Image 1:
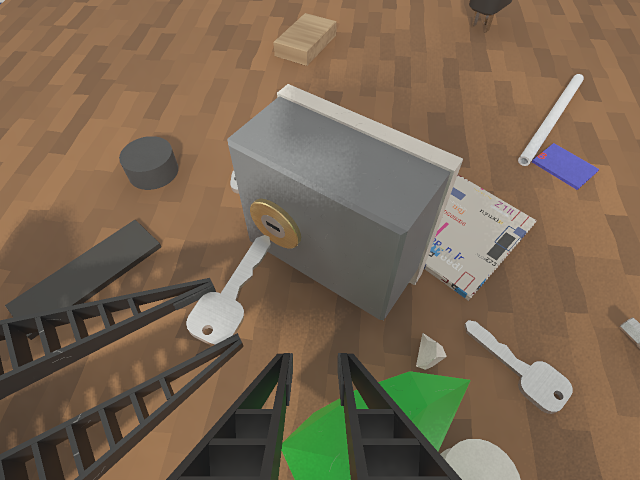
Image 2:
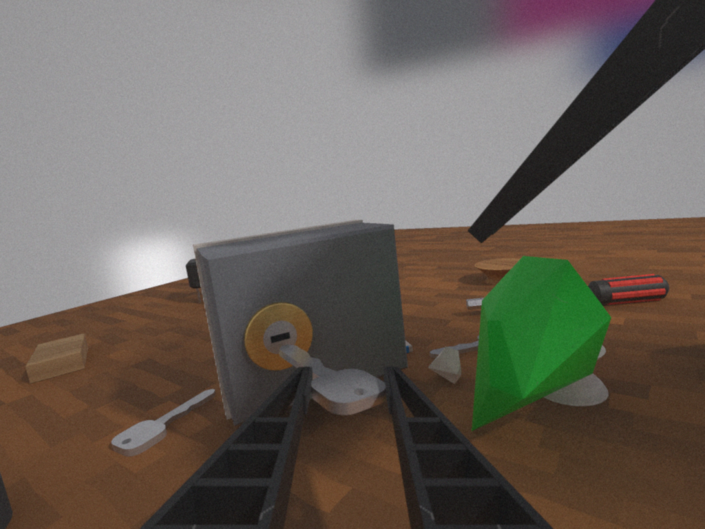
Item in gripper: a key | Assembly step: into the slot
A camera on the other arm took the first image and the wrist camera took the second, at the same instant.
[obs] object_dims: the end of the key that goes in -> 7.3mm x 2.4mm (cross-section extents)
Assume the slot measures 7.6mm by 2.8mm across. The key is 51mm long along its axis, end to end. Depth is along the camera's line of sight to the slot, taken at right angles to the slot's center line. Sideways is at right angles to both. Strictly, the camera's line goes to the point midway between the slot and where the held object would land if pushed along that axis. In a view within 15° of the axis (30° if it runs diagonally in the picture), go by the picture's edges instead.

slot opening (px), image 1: [273, 226]
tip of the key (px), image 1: [267, 237]
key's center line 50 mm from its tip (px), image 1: [204, 336]
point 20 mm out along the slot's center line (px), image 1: [243, 257]
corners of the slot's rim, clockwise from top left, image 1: [266, 220], [279, 228], [280, 232], [266, 224]
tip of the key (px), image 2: [284, 348]
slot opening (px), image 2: [280, 337]
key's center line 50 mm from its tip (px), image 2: [364, 400]
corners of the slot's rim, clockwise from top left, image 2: [270, 336], [289, 331], [290, 338], [271, 343]
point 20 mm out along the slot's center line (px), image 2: [295, 354]
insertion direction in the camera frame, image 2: [-0.41, -0.11, 0.90]
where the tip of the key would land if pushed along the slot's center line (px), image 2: [281, 344]
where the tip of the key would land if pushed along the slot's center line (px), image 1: [273, 230]
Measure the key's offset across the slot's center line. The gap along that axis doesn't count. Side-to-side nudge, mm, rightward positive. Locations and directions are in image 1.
-1 mm
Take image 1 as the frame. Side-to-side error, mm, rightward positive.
1 mm
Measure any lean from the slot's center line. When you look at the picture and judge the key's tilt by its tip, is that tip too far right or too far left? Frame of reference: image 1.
The tip is too far left.
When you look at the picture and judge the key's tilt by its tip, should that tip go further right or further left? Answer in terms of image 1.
The tip should go further right.
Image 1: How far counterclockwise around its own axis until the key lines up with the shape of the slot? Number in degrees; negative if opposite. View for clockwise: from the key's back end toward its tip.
6.7
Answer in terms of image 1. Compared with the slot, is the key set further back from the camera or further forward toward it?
Further back
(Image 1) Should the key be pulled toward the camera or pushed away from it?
pulled
